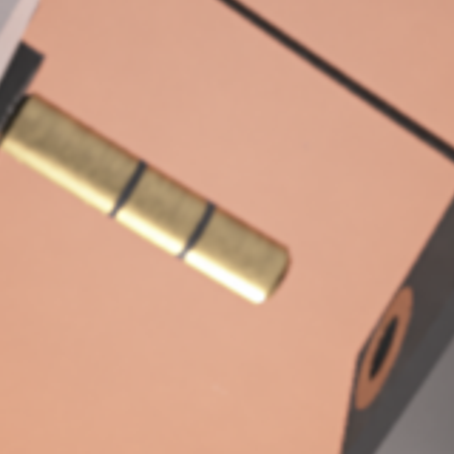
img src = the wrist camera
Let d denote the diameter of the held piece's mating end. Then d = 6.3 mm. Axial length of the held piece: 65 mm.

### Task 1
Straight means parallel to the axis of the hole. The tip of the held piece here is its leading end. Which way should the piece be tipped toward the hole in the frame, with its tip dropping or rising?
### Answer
rising

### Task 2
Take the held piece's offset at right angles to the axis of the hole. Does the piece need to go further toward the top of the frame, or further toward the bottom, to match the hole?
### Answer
Further toward the bottom

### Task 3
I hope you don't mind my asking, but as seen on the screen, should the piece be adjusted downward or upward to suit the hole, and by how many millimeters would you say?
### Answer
Downward, 2.4 mm

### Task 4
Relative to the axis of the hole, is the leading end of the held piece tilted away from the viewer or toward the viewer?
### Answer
Away

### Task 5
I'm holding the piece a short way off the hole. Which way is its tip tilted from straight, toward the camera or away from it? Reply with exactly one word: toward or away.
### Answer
away

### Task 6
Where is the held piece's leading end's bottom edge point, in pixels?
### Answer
(267,299)

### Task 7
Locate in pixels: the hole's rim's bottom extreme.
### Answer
(369,381)

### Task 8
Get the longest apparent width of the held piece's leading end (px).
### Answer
46

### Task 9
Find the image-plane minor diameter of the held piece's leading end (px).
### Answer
9

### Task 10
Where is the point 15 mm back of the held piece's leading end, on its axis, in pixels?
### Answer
(145,199)

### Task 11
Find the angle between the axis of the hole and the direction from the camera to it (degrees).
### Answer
78

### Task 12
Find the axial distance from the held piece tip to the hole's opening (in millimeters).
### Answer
12.0

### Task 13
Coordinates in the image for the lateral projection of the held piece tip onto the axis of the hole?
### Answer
(269,302)

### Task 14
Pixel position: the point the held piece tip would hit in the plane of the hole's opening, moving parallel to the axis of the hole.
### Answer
(393,325)

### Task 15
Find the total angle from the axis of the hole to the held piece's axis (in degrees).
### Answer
9
